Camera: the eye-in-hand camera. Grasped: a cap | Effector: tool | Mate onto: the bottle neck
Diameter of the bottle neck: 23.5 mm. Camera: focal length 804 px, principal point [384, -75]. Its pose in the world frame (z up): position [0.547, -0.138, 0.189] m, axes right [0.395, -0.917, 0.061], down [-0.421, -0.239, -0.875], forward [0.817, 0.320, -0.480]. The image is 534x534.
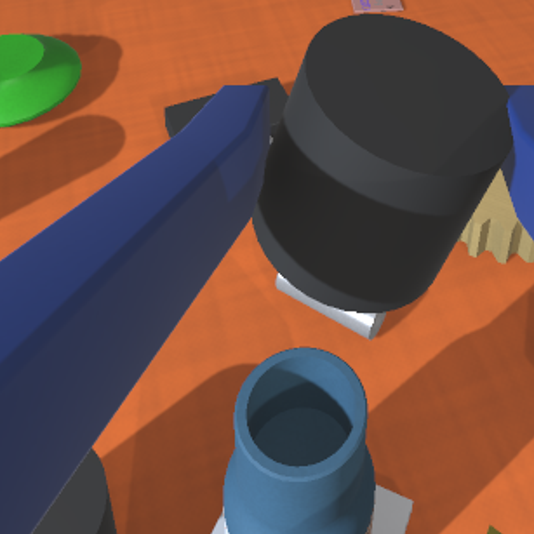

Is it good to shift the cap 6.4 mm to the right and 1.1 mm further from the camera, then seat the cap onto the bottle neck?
Not yet. That move goes the wrong way. Tilt the cap's tail end 15.7° to the left, pivoting on its bottom. Shift the cap 6.4 mm to the left and 1.1 mm further from the camera. Then push it straight on.

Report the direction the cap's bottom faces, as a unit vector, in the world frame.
[-0.09, 0.26, -0.96]

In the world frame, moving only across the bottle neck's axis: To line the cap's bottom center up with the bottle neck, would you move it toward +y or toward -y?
+y

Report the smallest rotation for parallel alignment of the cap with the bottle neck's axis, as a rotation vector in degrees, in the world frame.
[-15, -5, 0]

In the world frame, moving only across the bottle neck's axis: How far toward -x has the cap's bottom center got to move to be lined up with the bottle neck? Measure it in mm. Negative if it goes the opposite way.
+1.7
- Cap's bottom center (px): [348, 220]
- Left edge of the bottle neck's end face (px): [237, 408]
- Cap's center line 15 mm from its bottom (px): [382, 150]
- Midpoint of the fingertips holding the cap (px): [384, 124]
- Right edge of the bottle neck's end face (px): [365, 408]
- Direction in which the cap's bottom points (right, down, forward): [-0.33, 0.82, 0.47]
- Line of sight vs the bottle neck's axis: 30.2°
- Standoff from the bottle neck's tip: 48.8 mm
